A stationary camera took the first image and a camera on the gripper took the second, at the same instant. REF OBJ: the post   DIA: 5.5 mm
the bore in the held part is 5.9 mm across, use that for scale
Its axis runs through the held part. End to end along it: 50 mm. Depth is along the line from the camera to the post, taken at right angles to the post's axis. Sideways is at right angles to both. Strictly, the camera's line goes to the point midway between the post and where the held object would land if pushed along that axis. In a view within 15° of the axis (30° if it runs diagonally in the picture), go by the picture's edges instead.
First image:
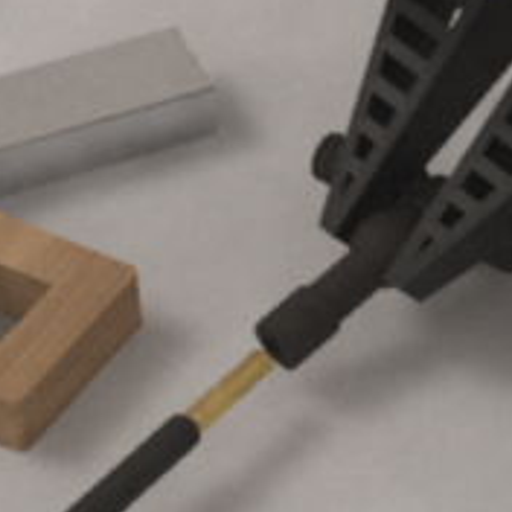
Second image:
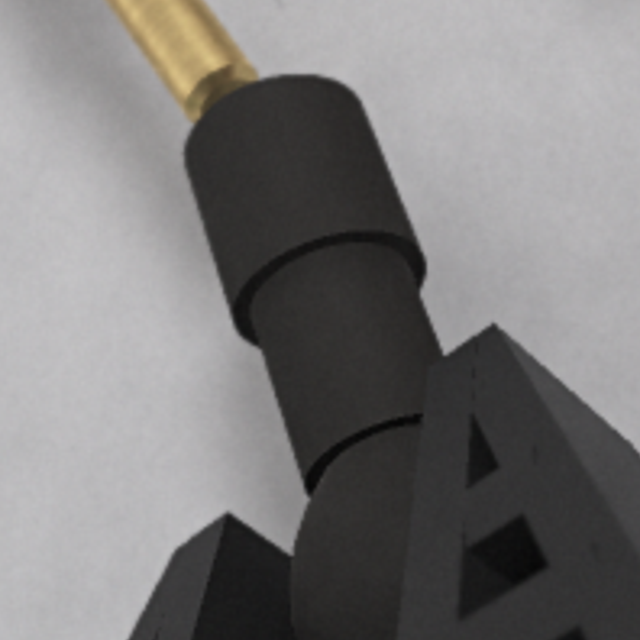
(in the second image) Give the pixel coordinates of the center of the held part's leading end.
(275, 137)
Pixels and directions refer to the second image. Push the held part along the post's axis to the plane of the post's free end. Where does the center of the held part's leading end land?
(244, 95)
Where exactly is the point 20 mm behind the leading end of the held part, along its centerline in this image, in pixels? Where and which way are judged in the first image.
(345, 286)
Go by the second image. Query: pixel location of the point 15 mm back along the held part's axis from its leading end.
(342, 327)
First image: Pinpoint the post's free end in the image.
(264, 358)
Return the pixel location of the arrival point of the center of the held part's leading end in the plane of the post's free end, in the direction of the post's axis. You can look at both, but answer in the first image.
(261, 359)
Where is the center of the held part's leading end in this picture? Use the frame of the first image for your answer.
(273, 347)
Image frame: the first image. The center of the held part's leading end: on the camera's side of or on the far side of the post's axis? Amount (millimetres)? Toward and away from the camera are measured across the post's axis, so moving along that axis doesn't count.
1.2 mm to the far side
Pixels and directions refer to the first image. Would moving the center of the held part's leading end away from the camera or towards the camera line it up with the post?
Towards
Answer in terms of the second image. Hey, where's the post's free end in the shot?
(227, 102)
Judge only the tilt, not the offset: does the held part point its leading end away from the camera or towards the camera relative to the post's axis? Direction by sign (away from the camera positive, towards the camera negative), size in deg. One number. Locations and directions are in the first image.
15.5
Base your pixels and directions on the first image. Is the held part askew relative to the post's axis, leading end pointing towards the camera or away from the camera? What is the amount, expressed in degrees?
15.5° away
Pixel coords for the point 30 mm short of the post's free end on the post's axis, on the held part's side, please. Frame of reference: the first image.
(357, 275)
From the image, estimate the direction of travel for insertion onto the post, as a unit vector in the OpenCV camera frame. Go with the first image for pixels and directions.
[-0.61, 0.62, -0.50]
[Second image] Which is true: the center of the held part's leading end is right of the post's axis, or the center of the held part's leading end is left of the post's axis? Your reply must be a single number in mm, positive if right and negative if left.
1.1
